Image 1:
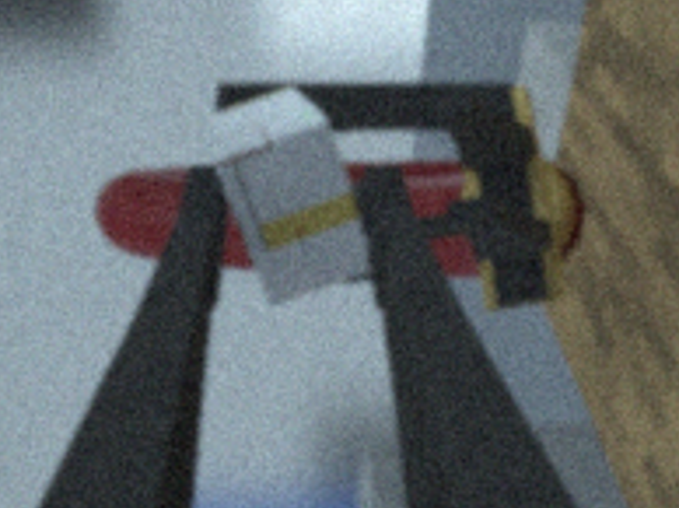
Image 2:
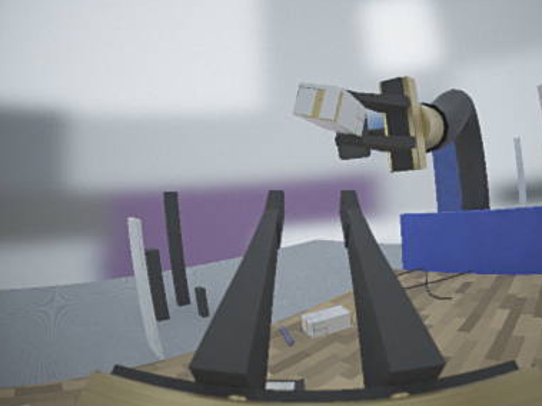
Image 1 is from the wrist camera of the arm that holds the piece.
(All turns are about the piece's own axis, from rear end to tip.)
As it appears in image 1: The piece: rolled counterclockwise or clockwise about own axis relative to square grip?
Counterclockwise
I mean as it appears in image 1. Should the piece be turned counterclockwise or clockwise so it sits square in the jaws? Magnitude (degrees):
19 deg clockwise
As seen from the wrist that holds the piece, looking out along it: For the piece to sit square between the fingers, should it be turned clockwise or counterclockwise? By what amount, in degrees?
19 deg clockwise
